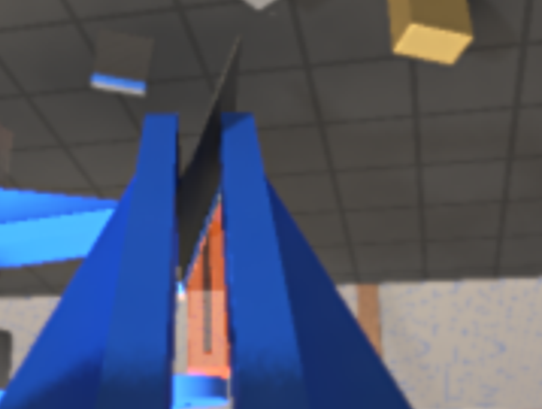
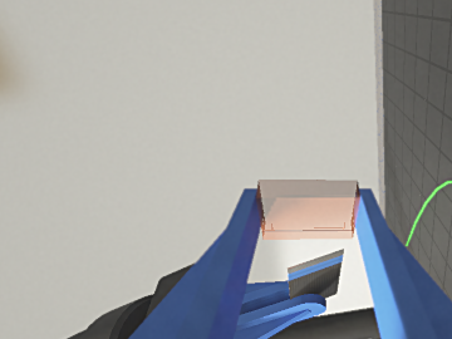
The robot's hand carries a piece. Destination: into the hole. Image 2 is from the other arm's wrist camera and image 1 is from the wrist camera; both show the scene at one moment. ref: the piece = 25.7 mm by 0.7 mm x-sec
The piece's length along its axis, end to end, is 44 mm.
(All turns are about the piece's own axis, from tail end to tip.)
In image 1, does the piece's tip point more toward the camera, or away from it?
Away
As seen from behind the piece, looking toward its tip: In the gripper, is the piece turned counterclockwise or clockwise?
Clockwise
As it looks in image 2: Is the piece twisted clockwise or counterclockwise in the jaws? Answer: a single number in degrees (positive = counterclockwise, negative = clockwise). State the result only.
20
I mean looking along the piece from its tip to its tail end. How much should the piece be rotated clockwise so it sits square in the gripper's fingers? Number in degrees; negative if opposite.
20
